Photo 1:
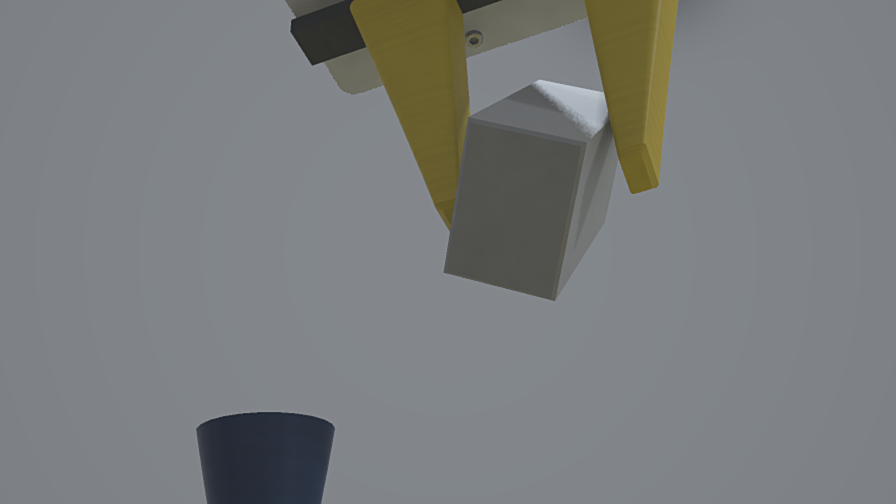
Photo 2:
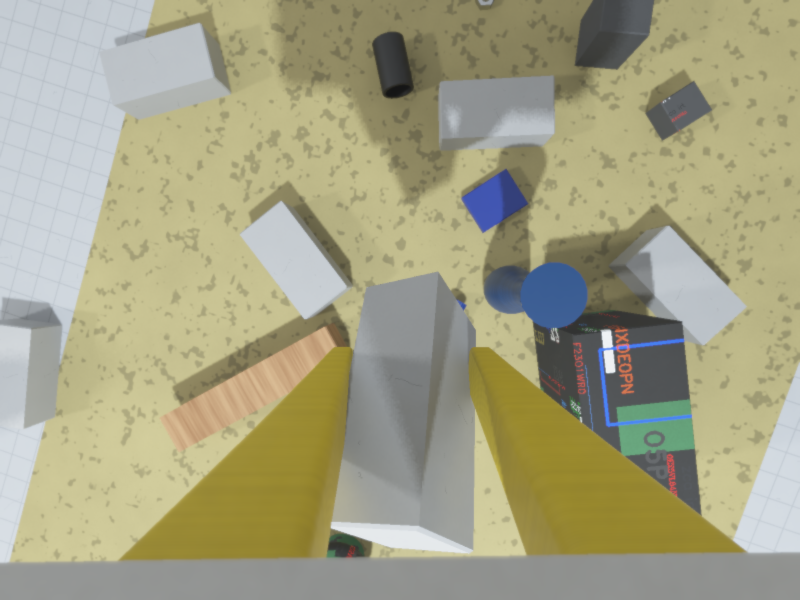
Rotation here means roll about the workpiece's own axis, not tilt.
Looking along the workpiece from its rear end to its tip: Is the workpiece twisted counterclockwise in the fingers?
Yes

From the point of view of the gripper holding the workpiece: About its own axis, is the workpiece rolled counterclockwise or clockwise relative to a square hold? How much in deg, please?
Counterclockwise, 28°

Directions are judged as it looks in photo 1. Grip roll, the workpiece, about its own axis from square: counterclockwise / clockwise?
Clockwise

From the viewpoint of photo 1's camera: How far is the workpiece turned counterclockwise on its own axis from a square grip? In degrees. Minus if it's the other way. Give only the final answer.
-28
